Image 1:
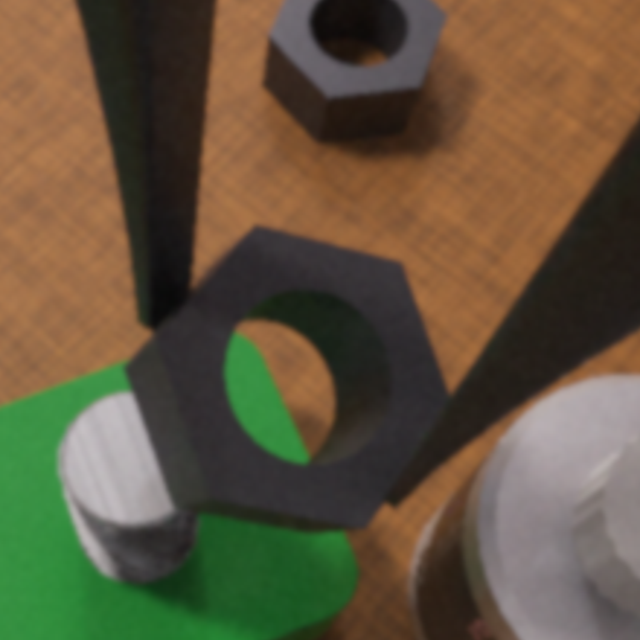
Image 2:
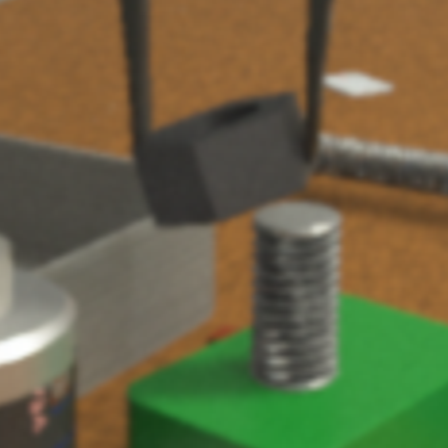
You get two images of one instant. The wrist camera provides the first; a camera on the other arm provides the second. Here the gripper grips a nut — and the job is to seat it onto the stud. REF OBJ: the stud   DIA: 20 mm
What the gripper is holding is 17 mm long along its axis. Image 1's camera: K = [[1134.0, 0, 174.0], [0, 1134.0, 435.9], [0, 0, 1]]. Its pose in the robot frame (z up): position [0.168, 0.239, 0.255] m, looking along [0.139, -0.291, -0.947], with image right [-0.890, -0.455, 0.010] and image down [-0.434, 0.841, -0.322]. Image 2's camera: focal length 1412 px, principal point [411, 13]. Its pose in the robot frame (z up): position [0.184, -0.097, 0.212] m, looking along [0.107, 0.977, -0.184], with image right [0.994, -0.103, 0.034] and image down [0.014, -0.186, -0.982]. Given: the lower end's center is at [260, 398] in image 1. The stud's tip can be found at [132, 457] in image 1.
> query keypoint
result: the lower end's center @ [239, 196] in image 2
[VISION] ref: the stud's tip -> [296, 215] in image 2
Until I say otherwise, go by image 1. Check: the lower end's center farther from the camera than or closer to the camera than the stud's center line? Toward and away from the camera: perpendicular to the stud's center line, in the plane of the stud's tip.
farther
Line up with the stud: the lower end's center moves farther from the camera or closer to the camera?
closer
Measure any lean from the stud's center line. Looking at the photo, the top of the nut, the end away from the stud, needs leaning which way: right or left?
left
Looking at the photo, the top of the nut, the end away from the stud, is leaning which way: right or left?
right
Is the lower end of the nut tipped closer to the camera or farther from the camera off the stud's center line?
farther
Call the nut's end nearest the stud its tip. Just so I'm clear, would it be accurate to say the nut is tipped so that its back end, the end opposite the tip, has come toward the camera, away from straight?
Yes
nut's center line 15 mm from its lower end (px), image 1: [303, 378]
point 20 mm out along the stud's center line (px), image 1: [128, 405]
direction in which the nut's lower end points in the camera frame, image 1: [-0.26, 0.12, 0.96]
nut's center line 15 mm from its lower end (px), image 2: [217, 129]
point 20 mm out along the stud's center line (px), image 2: [298, 128]
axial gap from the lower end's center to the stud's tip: 8.6 mm
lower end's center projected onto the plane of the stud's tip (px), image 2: [238, 235]
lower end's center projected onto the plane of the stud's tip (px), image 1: [255, 420]
